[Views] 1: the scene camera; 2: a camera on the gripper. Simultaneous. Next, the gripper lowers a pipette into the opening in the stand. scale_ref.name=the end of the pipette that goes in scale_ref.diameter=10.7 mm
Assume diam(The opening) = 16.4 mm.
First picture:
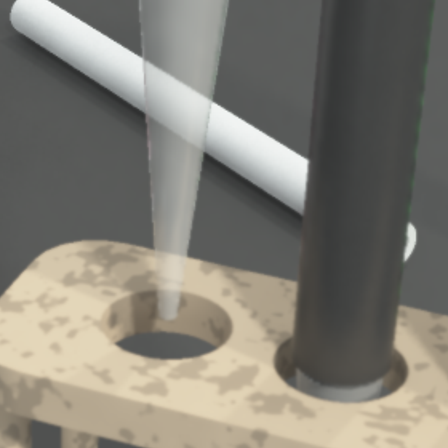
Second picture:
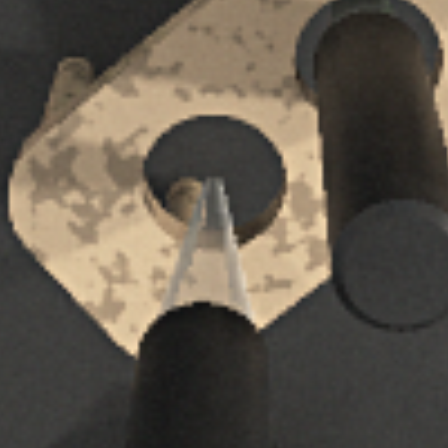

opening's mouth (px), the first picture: (166, 323)
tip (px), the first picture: (167, 315)
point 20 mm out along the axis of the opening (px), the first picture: (173, 180)
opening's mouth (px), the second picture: (213, 182)
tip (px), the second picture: (212, 185)
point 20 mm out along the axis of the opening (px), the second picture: (209, 251)
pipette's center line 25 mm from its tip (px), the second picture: (207, 273)
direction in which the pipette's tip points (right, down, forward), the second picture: [0.00, -0.29, 0.96]
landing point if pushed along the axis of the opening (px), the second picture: (213, 182)
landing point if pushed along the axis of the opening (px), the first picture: (167, 323)
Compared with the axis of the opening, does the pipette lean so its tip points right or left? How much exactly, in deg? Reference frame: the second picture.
0°
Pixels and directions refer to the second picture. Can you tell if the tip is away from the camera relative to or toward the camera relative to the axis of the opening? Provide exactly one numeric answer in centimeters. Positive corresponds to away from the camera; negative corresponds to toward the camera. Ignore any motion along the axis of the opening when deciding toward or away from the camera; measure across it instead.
0.0
